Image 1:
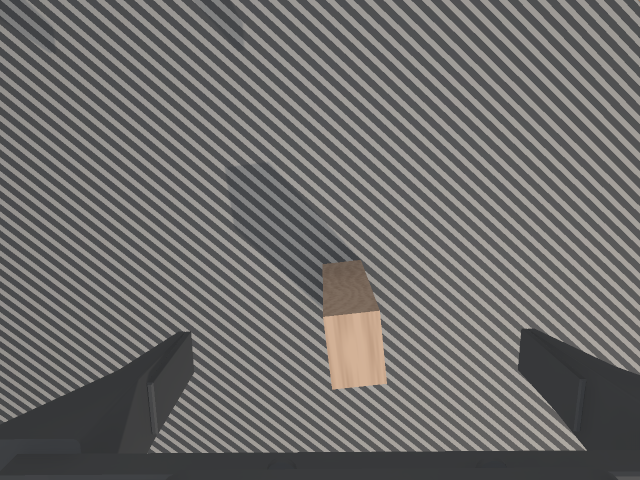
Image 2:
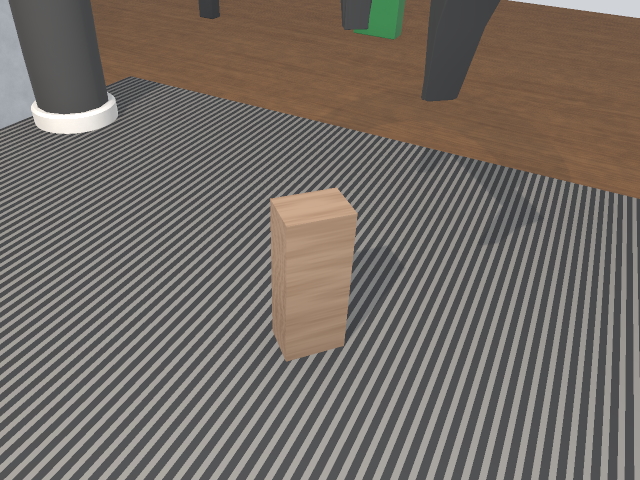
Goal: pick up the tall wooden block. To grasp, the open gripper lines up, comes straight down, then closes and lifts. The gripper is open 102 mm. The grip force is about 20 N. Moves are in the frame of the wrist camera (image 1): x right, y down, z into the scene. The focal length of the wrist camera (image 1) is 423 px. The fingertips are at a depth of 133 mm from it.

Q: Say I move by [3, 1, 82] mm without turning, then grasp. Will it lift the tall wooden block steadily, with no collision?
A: Yes

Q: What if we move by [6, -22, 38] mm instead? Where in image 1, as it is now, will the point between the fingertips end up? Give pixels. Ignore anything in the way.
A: [362, 272]

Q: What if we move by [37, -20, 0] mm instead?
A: [472, 287]

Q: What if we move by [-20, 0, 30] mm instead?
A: [297, 329]

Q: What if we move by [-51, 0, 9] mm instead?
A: [200, 343]

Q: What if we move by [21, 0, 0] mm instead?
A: [421, 350]

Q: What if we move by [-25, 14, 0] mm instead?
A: [275, 395]

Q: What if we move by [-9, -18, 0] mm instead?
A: [327, 291]
